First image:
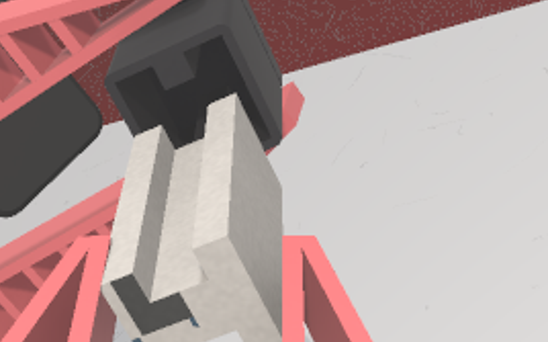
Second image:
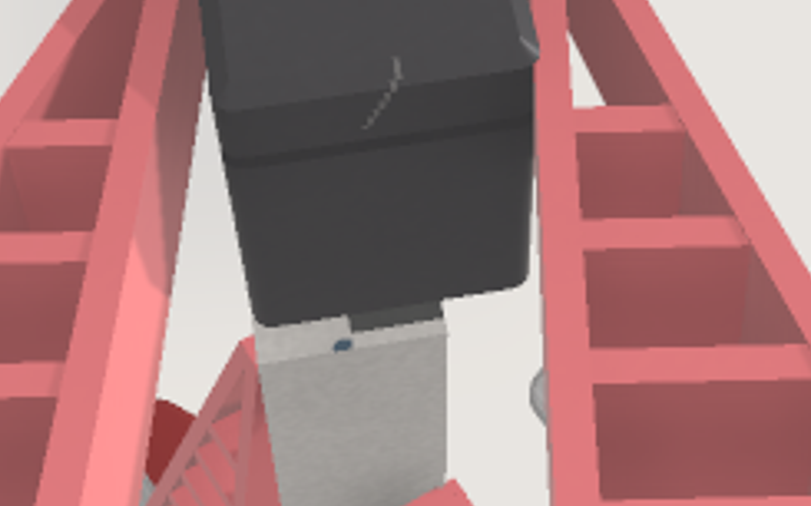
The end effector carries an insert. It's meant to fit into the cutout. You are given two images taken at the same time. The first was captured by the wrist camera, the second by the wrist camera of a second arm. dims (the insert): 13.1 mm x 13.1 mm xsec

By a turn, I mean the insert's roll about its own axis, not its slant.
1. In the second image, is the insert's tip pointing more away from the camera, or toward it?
toward
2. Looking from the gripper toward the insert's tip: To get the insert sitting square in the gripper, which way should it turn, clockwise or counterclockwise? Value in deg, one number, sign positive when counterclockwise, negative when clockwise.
-24
